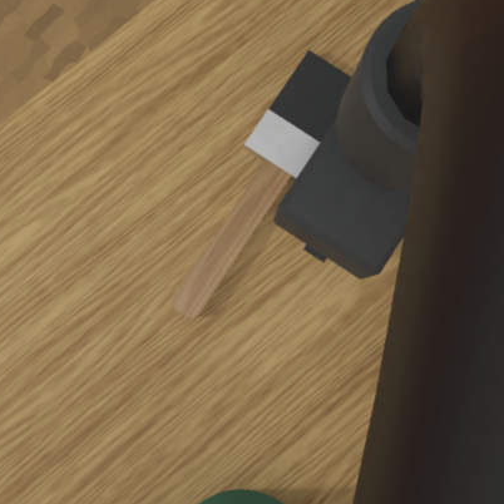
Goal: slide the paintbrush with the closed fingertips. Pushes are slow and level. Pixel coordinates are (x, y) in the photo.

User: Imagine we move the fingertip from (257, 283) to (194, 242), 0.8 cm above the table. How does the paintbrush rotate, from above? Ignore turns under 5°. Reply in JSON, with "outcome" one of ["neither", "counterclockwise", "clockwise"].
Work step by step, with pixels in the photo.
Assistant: In the photo, it goes mostly left.
The center of mass is at (280, 166).
The push's line passes below the center of mass.
Pushing left, below the center of mass, turns it clockwise.
Answer: {"outcome": "clockwise"}
